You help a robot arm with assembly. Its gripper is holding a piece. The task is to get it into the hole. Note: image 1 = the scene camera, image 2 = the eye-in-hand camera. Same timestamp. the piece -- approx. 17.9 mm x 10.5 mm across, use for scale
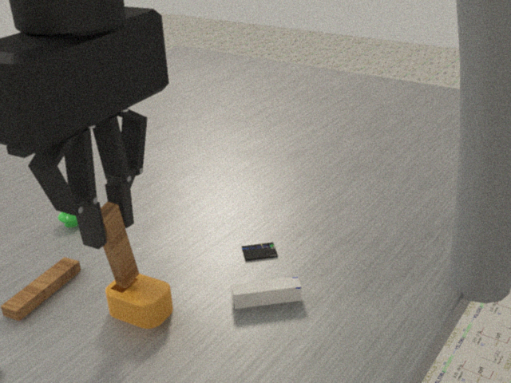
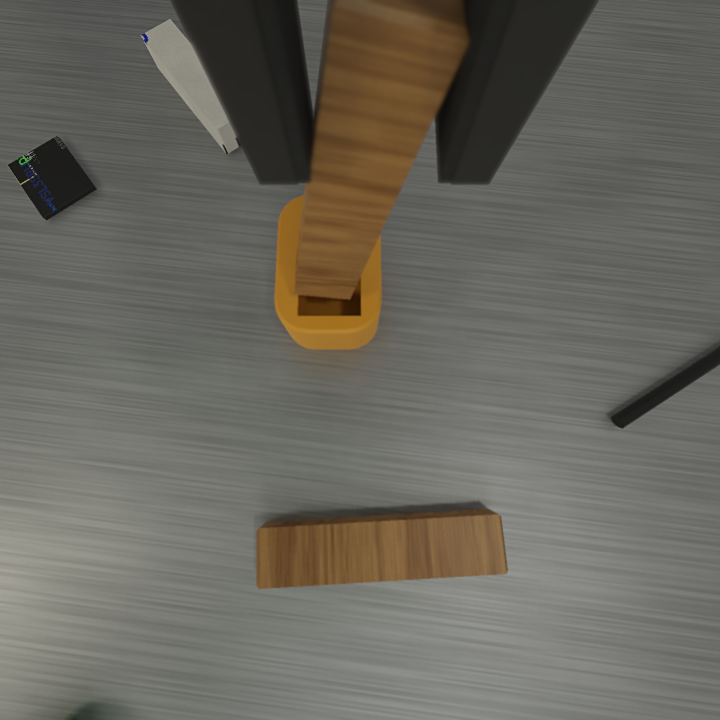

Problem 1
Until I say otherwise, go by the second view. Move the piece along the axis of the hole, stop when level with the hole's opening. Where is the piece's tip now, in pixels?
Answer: (323, 287)
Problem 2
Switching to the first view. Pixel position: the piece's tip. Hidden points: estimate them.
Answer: (128, 279)
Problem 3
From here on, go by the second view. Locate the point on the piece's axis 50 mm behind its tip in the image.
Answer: (354, 167)
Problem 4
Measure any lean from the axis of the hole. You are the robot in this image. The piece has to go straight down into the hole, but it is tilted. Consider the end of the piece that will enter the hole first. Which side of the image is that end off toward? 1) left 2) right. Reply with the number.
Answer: 1
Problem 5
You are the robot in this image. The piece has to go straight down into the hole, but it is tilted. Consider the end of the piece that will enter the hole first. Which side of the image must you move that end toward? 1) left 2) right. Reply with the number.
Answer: 2
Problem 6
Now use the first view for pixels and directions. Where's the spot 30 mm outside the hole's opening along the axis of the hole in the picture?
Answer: (119, 254)
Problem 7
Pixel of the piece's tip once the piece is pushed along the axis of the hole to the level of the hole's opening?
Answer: (128, 283)
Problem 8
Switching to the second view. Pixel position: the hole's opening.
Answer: (329, 296)
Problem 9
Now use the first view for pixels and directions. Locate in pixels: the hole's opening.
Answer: (124, 283)
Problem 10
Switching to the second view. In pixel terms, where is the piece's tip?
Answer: (322, 283)
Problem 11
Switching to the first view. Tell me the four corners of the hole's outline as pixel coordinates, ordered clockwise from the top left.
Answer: (109, 288), (126, 275), (138, 279), (122, 293)
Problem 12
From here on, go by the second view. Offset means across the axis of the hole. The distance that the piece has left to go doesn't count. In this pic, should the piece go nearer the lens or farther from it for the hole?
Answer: Nearer
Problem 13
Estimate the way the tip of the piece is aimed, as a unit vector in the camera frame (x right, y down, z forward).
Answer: [-0.22, 0.28, 0.94]
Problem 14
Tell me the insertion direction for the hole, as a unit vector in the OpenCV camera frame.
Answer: [0.00, 0.21, 0.98]
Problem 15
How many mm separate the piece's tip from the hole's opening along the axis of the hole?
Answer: 3.8 mm
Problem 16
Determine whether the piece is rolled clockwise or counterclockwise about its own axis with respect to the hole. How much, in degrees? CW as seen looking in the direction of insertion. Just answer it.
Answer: 0 deg
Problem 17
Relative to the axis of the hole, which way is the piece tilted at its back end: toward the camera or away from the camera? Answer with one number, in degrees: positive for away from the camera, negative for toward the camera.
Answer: +1
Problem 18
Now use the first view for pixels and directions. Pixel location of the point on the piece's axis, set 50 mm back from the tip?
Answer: (114, 238)
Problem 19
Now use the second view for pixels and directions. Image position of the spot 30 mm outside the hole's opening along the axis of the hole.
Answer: (320, 252)
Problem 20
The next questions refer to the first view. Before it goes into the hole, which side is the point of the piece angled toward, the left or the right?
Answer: It's angled toward the right.
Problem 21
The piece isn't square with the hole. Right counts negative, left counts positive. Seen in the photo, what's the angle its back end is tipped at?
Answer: 6°
